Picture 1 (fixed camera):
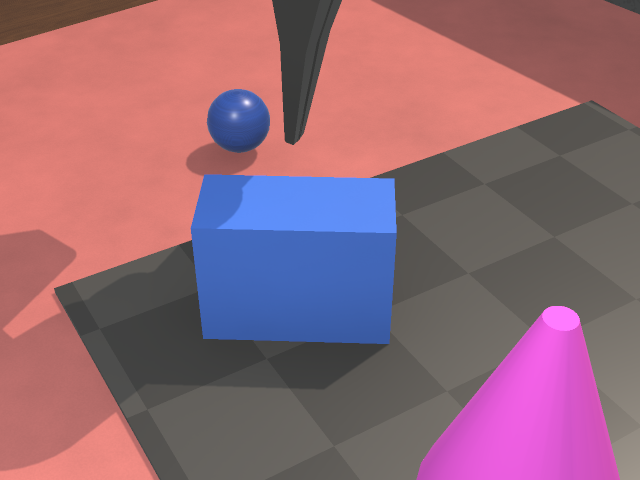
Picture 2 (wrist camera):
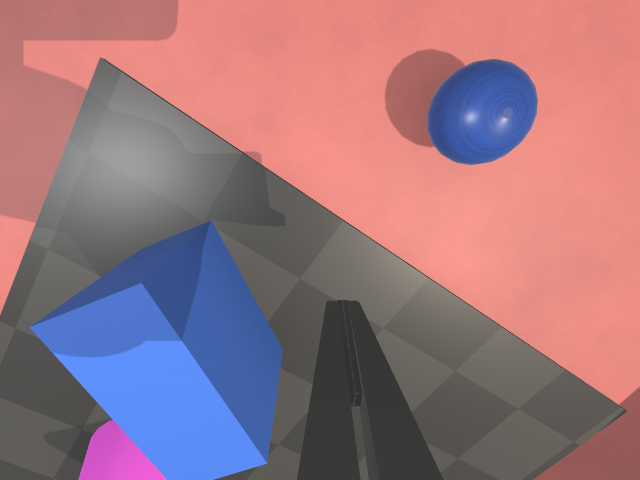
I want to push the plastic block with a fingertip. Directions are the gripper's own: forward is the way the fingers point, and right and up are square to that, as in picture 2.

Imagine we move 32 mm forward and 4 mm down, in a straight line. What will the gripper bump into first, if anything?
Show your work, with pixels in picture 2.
Path of the gripper's tip: (342, 305) to (335, 264)
Height above the table: 50 mm to 19 mm
Nothing is in the way.
Answer: Nothing

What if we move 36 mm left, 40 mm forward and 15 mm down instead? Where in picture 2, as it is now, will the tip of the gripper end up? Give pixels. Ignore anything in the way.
(259, 274)

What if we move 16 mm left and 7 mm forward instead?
(295, 292)

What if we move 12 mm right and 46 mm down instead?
(365, 393)
